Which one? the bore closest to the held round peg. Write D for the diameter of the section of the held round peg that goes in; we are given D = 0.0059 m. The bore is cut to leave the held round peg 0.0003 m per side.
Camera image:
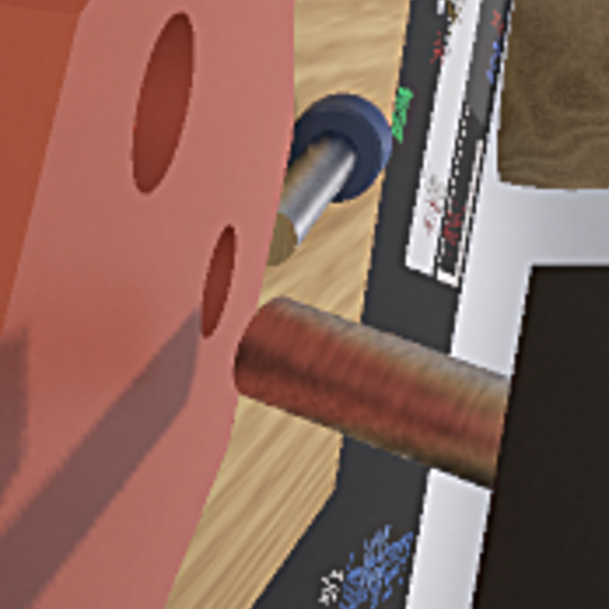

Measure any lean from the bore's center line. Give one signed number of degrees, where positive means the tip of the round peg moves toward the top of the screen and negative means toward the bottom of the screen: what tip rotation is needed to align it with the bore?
-10

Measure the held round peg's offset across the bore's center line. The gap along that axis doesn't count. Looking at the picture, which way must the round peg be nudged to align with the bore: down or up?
Up

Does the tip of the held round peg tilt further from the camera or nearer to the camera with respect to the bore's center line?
further

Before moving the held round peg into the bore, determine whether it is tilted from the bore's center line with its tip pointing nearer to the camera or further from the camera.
further

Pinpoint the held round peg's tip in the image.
[265, 346]

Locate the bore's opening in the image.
[218, 281]

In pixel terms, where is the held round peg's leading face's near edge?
[240, 340]

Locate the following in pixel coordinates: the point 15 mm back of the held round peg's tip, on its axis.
[483, 427]

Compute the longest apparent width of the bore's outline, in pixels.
117 px

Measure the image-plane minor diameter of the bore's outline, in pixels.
26 px

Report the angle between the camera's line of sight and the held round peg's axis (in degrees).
60°

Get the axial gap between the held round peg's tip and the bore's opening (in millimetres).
3.5 mm

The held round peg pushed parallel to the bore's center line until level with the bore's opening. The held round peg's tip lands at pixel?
[207, 338]

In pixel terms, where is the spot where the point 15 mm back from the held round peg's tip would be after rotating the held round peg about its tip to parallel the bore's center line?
[517, 380]
